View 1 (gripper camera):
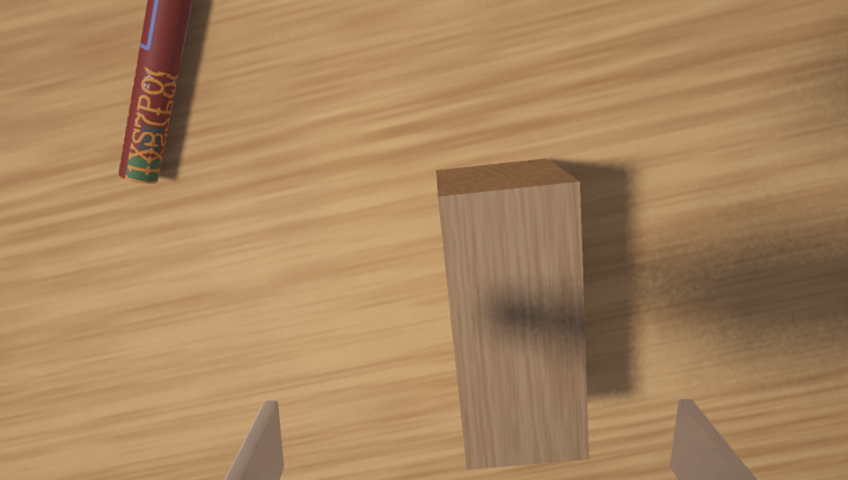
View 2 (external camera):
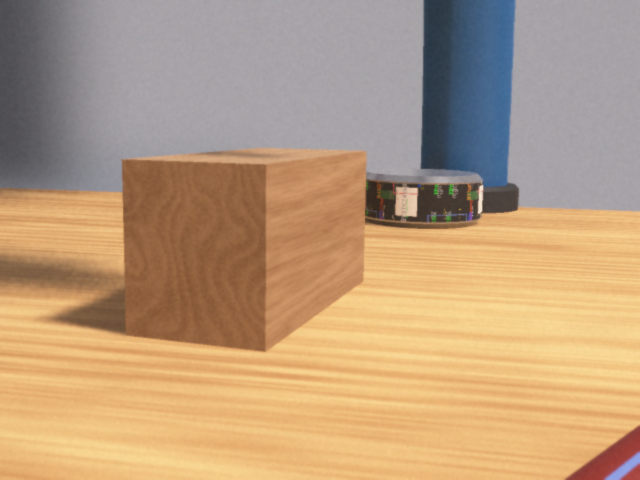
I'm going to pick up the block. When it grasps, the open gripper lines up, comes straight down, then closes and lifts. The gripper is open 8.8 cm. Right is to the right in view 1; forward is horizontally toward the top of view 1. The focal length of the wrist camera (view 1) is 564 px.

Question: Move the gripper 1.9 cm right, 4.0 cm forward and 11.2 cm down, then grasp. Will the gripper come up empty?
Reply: No.

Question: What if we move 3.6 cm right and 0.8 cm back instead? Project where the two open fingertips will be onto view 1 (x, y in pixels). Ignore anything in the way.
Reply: (441, 465) and (828, 465)

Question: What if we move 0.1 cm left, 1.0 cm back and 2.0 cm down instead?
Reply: (299, 420) and (632, 419)
